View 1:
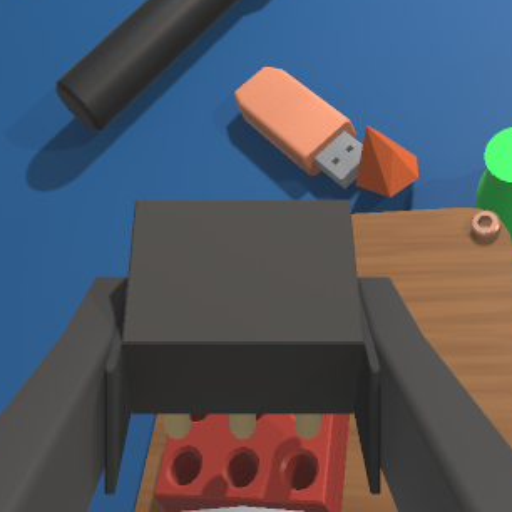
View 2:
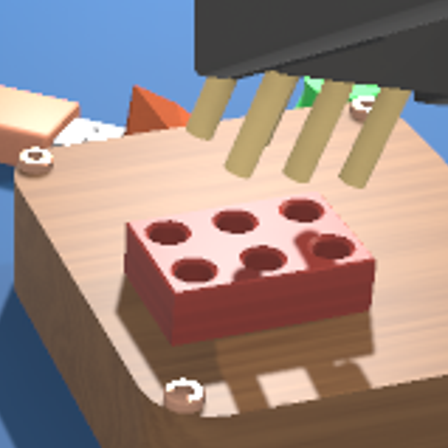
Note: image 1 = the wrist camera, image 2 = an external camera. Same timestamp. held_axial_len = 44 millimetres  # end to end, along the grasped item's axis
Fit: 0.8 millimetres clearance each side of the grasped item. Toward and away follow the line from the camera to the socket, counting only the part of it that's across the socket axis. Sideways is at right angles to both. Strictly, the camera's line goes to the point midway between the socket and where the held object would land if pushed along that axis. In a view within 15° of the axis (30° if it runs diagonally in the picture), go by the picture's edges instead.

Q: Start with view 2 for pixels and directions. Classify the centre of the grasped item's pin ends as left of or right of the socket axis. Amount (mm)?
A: Right, 3.2 mm
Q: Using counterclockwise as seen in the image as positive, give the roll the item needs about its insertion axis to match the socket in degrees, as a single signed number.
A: -10
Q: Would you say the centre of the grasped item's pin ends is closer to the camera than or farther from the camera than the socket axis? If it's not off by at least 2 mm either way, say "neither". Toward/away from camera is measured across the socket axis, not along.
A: Farther
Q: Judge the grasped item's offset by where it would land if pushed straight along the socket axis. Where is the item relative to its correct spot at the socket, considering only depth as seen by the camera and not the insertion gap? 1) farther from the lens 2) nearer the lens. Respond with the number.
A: 1
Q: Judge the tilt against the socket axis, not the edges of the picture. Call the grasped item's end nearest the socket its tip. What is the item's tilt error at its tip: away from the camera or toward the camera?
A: The tip is off by 9° toward the camera.
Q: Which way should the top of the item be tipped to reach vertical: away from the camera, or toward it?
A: toward
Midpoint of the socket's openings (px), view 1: (245, 435)
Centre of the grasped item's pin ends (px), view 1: (242, 392)
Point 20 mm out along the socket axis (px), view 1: (209, 384)
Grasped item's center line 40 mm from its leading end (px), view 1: (242, 280)
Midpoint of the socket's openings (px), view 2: (249, 239)
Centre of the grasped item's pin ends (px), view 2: (275, 157)
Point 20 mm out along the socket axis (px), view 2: (257, 134)
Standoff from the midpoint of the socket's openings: 14.1 mm
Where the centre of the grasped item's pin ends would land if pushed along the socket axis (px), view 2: (269, 230)
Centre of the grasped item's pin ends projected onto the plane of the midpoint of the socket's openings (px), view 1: (267, 427)
